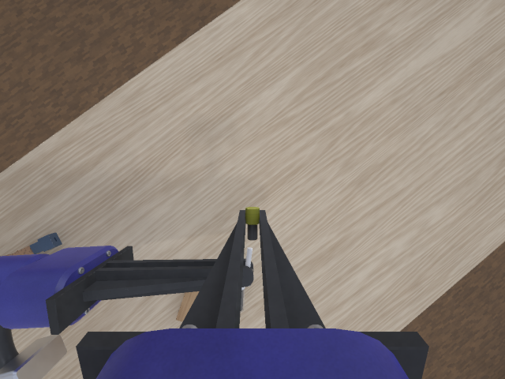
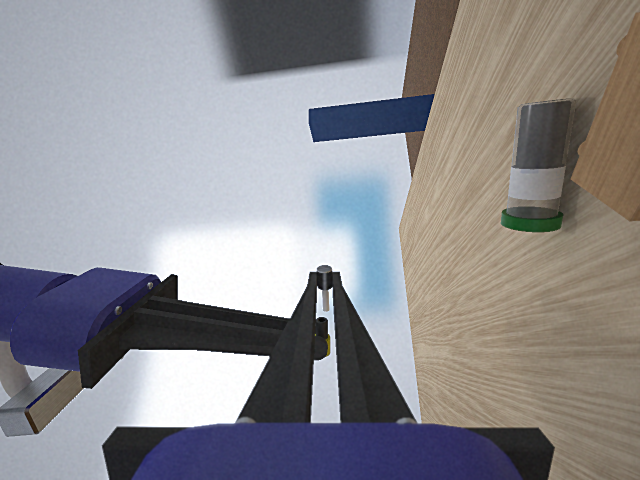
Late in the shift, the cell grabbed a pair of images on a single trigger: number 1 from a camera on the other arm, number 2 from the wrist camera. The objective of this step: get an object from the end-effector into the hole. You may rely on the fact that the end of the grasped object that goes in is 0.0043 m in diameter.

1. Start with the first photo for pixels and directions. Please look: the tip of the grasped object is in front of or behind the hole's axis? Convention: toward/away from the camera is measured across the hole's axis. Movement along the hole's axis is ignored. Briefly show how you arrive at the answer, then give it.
The first photo: tip at (250, 247), hole at (252, 239)
The second photo: tip at (326, 310), hole at (321, 319)
Let g be the gap along the axis, d the offset away from the first photo's camera, and s the offset to the right in the first photo
s ≈ -2.0 mm
In the first photo it looks 7.0 mm out along the axis: 0.95 g - 0.3 d = 7.0
In the second photo it looks 3.0 mm across the axis (right is positive): 1.0 d + 0.02 s = 3.0
Solving: g = 8.3 mm, d = 3.0 mm
Final answer: Behind

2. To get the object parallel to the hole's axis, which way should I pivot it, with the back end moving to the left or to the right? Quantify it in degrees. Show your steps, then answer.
Tip at (250, 247)
10 mm back along its center line: (248, 259)
If it were straight, that would be at (250, 259)
The difference has a component of 1.5 px to the left
At about 1.22 px/mm, that's 1.5 / 1.22 = 1.2 mm
Its back end leans asin(1.2 / 10) = 7° that way, so its tip points to the right
Final answer: 7° right
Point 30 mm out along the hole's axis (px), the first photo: (252, 275)
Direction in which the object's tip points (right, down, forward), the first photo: [0.12, -0.99, -0.07]
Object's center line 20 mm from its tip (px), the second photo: (324, 283)
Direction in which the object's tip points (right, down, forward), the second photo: [0.05, 0.92, 0.40]
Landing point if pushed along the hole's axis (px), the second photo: (326, 321)
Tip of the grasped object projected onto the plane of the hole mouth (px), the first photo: (250, 238)

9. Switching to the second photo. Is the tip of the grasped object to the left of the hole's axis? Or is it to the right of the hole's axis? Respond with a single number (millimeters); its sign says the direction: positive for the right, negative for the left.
3.0

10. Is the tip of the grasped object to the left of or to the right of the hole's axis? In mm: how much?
3.0 mm right
